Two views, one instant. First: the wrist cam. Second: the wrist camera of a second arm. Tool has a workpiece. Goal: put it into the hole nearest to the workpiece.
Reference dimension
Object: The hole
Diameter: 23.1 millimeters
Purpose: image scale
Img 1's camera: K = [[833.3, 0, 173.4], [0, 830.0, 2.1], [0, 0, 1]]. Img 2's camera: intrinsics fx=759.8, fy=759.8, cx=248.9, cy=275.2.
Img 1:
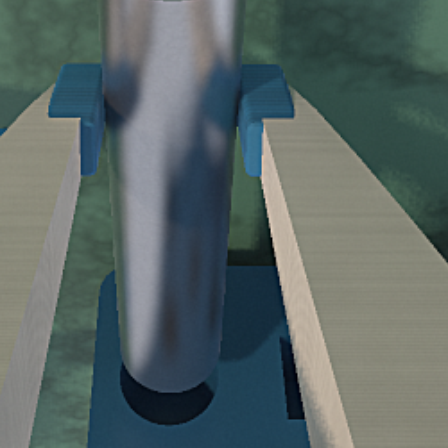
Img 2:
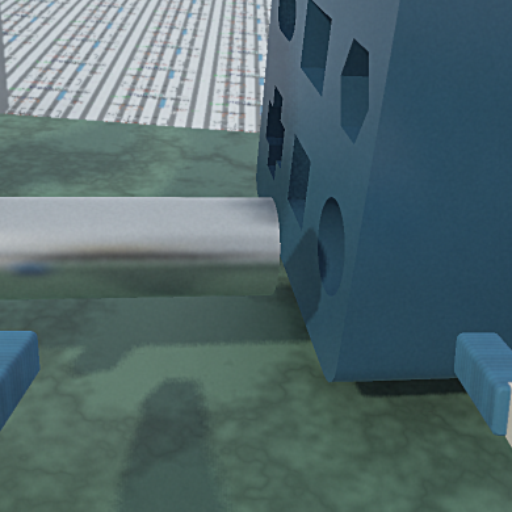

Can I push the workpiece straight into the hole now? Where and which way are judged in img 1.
Yes. It's lined up and straight, so slide it straight in.
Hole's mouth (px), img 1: x=168, y=375
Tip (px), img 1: x=170, y=343
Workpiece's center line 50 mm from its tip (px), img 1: x=170, y=202
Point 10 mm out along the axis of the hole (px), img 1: x=169, y=353
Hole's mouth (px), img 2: x=330, y=246
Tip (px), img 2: x=270, y=246
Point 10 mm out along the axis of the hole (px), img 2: x=288, y=247
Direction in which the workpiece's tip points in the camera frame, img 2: [0.99, -0.01, 0.16]
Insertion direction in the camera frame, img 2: [0.99, -0.01, 0.17]
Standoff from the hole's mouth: 14 mm
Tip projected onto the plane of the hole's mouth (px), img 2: x=330, y=246
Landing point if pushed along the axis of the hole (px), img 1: x=170, y=375
